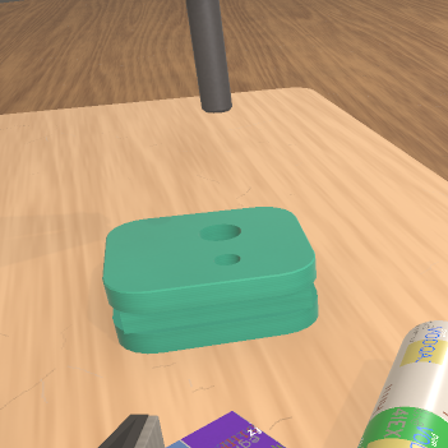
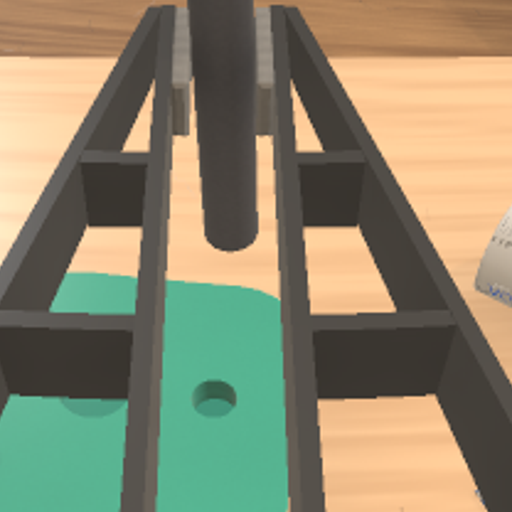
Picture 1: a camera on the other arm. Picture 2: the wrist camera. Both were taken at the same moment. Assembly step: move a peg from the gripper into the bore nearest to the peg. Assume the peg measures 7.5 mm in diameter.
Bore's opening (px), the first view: [227, 259]
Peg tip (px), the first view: [217, 110]
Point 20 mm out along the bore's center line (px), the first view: [217, 190]
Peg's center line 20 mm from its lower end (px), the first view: [204, 18]
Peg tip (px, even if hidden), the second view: [231, 234]
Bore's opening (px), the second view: [214, 398]
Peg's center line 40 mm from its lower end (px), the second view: [220, 6]
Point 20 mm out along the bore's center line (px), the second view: [211, 332]
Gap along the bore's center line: 41.1 mm
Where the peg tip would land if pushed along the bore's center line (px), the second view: [233, 387]
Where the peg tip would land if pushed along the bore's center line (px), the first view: [237, 262]
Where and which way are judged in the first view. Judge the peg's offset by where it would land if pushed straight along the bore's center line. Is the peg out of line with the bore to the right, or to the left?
right
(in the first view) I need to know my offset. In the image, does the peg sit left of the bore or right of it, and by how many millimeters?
Right of it, 2.8 mm
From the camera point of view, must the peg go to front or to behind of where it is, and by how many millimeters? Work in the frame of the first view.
To behind, 2.9 mm
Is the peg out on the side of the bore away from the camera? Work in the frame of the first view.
No
